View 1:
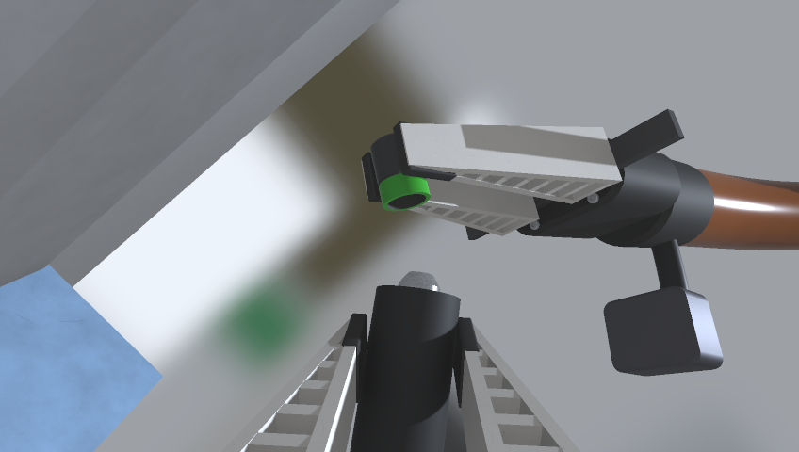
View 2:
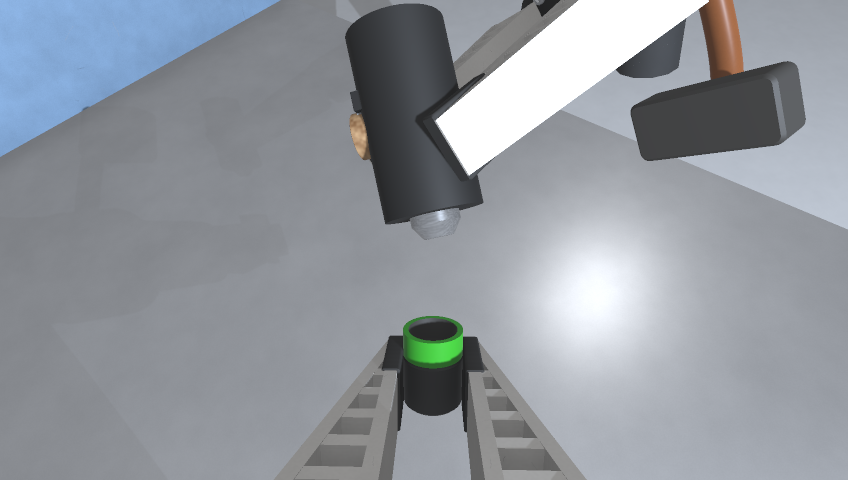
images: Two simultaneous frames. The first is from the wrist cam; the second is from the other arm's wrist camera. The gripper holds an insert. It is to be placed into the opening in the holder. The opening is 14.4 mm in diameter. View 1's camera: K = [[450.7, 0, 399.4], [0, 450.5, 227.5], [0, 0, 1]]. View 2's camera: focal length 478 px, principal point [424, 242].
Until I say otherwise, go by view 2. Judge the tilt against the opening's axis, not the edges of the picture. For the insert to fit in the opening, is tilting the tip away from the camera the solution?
Yes

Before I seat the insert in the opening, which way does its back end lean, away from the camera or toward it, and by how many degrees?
Away from the camera, by 16.8 degrees.

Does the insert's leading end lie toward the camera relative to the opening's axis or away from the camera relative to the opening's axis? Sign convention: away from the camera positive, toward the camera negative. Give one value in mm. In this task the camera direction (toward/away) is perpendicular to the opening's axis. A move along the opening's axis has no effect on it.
3

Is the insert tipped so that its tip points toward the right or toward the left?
Its tip points toward the right.

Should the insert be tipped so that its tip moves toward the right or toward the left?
Its tip should move toward the left.
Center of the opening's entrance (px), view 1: [406, 202]
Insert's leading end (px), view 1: [421, 274]
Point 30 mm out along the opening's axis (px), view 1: [426, 282]
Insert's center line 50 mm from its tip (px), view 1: [399, 432]
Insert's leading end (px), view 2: [439, 236]
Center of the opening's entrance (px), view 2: [433, 328]
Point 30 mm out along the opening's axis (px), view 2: [433, 229]
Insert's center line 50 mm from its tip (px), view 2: [401, 63]
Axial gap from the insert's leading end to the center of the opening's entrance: 27 mm
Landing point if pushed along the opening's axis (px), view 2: [438, 324]
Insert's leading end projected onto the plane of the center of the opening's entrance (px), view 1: [403, 200]

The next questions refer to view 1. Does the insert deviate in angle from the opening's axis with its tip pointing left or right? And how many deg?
Right, 20.9°

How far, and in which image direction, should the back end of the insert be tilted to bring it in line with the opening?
20.9° to the right
